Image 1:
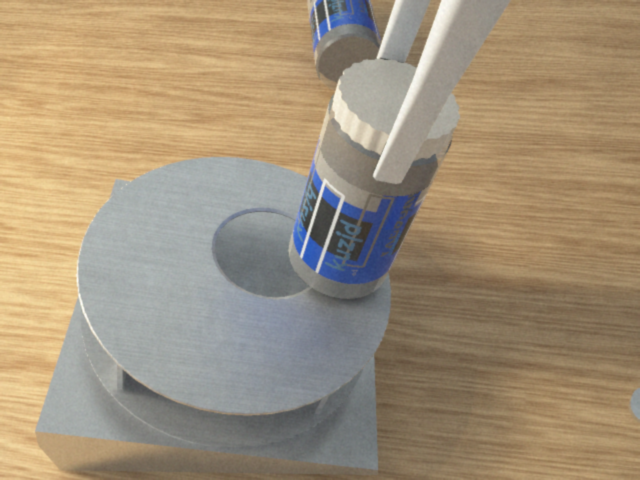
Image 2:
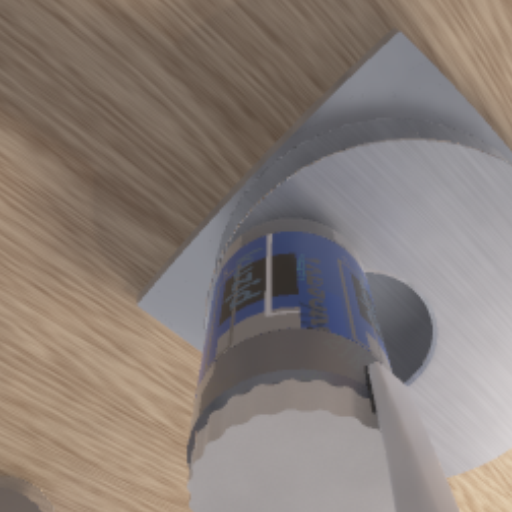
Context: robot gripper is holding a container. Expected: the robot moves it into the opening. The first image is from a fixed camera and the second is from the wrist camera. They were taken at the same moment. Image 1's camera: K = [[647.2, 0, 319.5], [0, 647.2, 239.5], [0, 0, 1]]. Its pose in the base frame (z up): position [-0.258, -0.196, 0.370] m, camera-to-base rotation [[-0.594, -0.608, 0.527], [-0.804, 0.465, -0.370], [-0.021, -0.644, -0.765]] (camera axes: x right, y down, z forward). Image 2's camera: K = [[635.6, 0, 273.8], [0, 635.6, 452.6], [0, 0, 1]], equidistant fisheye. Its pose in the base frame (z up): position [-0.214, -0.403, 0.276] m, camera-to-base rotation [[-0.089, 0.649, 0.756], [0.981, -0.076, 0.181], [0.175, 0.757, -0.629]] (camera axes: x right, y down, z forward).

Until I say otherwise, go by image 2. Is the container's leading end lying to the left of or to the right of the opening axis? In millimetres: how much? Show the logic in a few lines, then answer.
Leading end at (290, 285), opening at (361, 339)
Gap along the axis ≈ 2.5 mm
Pushed straight in, it lands at (290, 283)
Its miss has a component of 63.1 px to the left
Scale that way ≈ 2.33 px/mm
Offset = 63.1 / 2.33 = 27.1 mm
Final answer: 27.1 mm left

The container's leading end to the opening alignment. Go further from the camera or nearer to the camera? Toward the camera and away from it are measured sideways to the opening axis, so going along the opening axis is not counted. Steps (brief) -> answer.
Image 2: leading end at (290, 285), opening at (361, 339)
Image 1: leading end at (338, 258), opening at (269, 251)
Let g be the gap along the axis, d the offset away from image 2's camera, and s the offset to the right in image 2
s ≈ -27.1 mm
In image 2 it looks -27.9 mm out along the axis: 0.51 g + 0.85 d + 0.08 s = -27.9
In image 1 it looks 41.0 mm across the axis (right is positive): -0.86 d - 0.51 s = 41.0
Solving: g = 2.2 mm, d = -31.6 mm
Final answer: Further

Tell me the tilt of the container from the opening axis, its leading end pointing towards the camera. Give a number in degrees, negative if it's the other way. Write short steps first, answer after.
If it were straight, the container would be seen about 25° from end-on
It's seen about 26° from end-on
Its tail end leans 26 - 25 = 1° further from the camera, so its leading end points nearer to the camera
Final answer: 1
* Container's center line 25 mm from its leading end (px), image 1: (348, 231)
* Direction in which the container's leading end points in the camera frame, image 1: [-0.21, 0.63, 0.75]
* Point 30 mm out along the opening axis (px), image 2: (368, 377)
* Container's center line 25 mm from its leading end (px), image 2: (292, 314)
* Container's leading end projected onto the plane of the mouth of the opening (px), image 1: (337, 260)

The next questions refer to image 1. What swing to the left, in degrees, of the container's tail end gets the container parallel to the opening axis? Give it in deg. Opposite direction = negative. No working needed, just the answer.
-1

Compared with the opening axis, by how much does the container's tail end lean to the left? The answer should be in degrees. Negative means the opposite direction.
1
